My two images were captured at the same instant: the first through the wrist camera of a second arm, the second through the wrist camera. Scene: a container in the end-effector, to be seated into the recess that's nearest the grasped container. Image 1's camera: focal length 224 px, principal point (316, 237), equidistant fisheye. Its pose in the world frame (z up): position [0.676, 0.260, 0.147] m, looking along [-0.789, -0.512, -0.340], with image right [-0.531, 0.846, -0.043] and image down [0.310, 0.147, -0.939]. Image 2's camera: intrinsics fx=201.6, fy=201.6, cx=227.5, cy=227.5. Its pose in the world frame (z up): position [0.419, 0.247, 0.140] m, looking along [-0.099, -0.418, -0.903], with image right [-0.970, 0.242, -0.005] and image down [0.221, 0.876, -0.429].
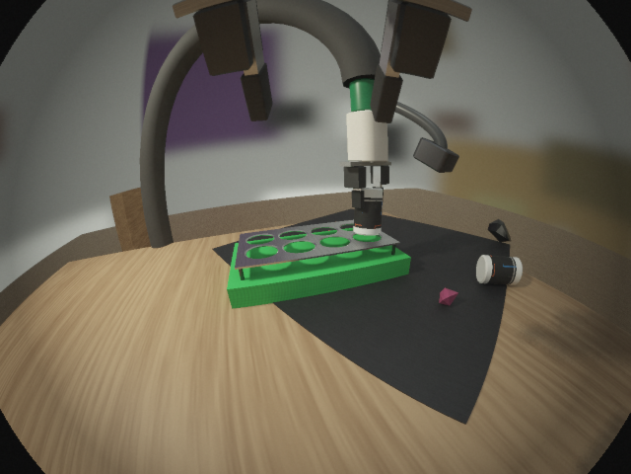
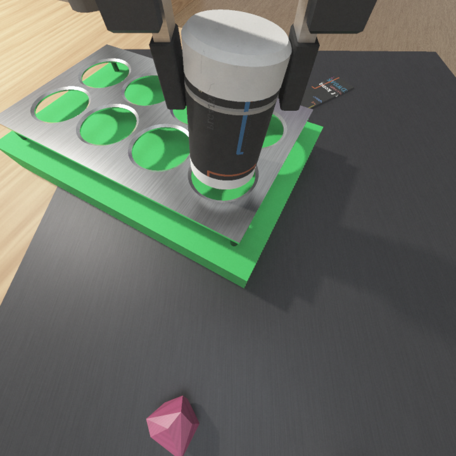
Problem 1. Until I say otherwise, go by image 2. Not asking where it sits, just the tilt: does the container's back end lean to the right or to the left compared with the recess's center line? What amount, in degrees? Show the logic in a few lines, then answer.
Leading end at (222, 166)
50 mm back along its center line: (234, 68)
If it were straight, that would be at (219, 70)
The difference has a component of 15.4 px to the right
At about 2.69 px/mm, that's 15.4 / 2.69 = 5.7 mm
Its back end leans asin(5.7 / 50) = 7° that way, so its leading end points to the left
Final answer: right, 7 degrees
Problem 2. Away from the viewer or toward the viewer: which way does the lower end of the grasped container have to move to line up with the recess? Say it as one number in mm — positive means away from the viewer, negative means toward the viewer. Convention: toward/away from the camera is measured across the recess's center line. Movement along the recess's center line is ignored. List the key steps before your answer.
Image 2: leading end at (222, 166), recess at (223, 172)
Image 1: leading end at (367, 232), recess at (367, 236)
Let g be the gap along the axis, d the offset away from image 2's camera, and s the offset to the right in image 2
s ≈ -0.1 mm
In image 2 it looks 3.4 mm out along the axis: 0.65 g + 0.76 d = 3.4
In image 1 it looks 4.7 mm out along the axis: 0.94 g + 0.17 d + 0.29 s = 4.7
Solving: g = 5.0 mm, d = 0.2 mm
Final answer: -0.2
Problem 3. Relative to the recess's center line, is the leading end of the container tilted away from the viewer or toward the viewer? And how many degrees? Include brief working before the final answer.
If it were straight, the container would be seen about 42° from end-on
It's seen about 45° from end-on
Its back end leans 45 - 42 = 3° away from the viewer, so its leading end points toward the viewer
Final answer: toward, 3 degrees
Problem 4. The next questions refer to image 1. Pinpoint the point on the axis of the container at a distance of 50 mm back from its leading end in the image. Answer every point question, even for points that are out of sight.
(368, 195)
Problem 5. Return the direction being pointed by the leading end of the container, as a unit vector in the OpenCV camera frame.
[-0.01, 0.97, 0.23]
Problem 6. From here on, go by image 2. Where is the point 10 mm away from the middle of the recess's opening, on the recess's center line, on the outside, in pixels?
(222, 160)
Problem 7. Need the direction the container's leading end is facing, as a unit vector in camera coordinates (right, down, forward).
[-0.11, 0.47, 0.88]
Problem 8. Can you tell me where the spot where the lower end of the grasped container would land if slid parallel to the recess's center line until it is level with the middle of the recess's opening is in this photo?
(223, 172)
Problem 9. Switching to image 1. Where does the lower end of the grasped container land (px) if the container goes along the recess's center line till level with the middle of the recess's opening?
(366, 236)
